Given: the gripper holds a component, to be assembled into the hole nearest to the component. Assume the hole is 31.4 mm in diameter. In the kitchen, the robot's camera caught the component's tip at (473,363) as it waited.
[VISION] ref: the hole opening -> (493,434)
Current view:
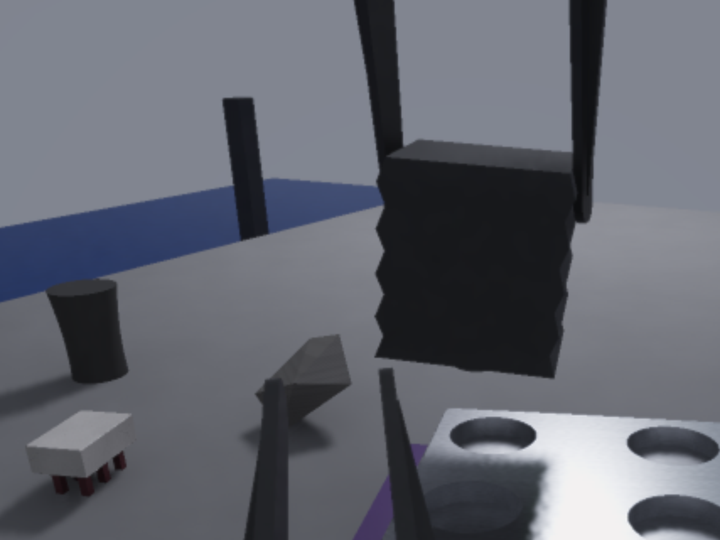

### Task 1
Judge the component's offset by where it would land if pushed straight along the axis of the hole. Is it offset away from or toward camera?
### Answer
Away

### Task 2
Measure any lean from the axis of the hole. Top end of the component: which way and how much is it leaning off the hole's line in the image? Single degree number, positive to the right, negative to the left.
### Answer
4°

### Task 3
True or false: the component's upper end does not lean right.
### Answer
false

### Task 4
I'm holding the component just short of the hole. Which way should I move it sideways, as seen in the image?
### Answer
Right.

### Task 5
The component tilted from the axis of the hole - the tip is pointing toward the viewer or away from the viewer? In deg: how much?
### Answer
2° away
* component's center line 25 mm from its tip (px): (478,293)
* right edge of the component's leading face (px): (495,364)
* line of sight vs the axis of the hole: 65°
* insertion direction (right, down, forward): [0.02, 0.90, 0.43]

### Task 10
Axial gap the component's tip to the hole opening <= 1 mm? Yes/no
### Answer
no
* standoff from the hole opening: 26 mm
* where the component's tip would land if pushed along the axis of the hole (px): (474,432)
